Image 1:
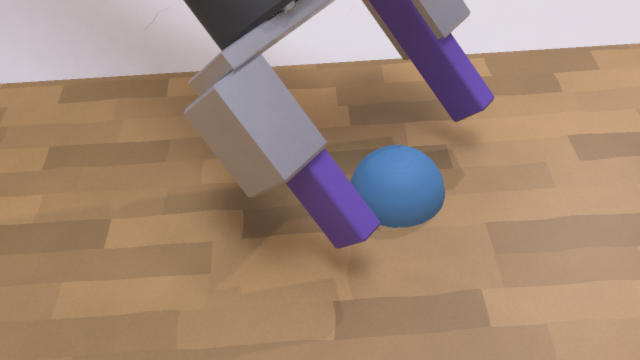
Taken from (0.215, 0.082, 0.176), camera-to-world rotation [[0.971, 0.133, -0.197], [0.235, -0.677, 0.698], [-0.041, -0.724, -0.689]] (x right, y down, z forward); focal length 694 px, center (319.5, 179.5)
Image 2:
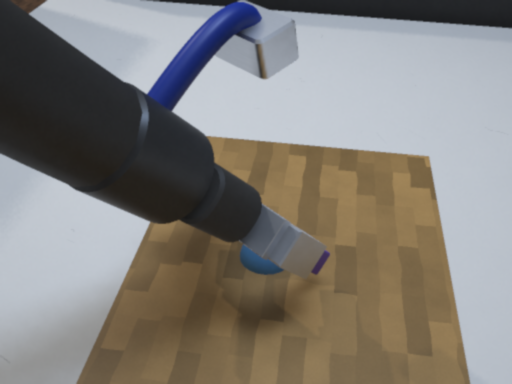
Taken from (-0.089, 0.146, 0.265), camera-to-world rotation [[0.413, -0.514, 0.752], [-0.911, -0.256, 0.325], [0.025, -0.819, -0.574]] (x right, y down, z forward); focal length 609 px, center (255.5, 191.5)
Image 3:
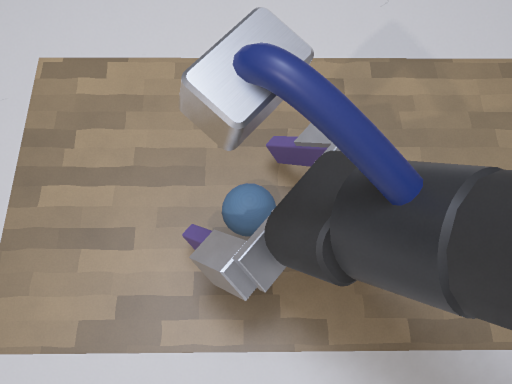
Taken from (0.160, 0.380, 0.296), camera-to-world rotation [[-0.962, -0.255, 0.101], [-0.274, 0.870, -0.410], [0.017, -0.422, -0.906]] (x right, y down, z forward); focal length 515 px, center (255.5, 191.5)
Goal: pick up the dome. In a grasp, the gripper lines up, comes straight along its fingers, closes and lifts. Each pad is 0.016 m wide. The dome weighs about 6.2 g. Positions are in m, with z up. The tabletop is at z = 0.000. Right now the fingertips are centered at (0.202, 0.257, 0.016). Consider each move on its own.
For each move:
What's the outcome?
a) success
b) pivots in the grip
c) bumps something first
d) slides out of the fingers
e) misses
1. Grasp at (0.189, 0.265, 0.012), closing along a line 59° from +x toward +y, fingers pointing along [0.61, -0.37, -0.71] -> d
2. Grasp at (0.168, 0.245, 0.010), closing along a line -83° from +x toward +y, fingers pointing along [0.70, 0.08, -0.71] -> e
